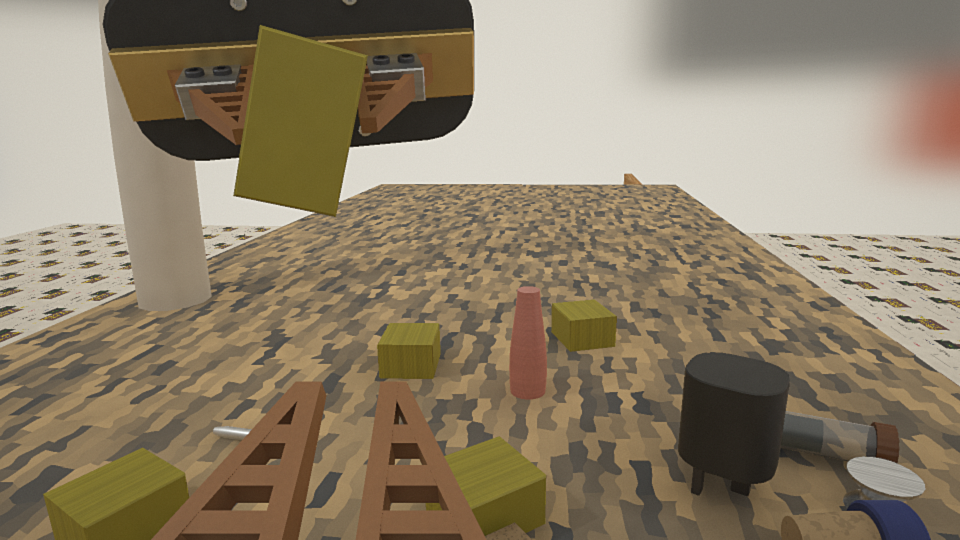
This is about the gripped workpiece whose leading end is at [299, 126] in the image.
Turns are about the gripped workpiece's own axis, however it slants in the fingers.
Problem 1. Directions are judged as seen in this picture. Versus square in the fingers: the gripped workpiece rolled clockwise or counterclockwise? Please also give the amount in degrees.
Clockwise, 19°
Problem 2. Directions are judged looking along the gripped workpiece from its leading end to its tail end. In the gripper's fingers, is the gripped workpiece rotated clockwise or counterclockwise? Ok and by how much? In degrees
Clockwise, 19°
